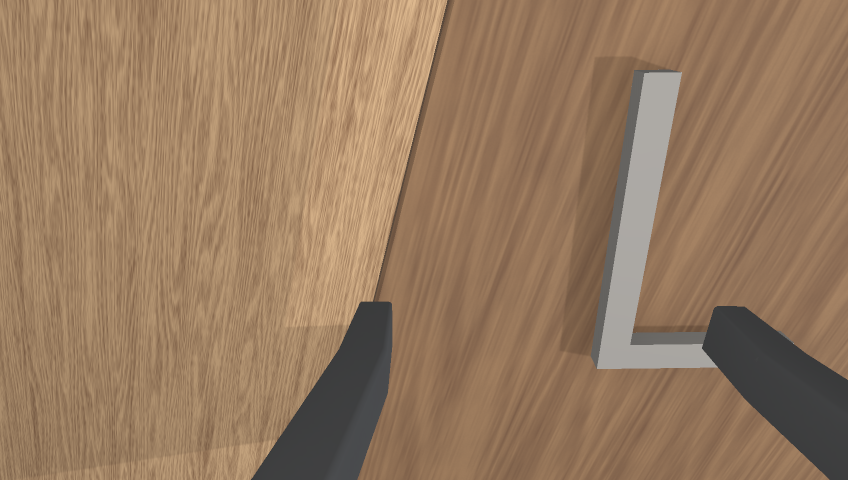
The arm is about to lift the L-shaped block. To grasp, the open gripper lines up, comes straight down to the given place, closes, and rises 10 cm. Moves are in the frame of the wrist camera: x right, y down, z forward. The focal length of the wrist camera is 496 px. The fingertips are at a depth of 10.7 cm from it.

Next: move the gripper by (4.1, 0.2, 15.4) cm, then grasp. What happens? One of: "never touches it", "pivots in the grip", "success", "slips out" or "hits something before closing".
hits something before closing

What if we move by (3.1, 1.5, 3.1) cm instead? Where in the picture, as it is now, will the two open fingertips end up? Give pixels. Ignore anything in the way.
(510, 360) and (754, 363)

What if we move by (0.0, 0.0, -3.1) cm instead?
(379, 359) and (825, 365)

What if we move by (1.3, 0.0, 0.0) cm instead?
(455, 324) and (770, 328)

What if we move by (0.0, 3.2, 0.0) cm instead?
(392, 474) and (707, 477)

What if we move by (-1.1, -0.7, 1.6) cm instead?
(350, 283) and (625, 286)

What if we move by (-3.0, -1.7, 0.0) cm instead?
(254, 245) and (570, 250)
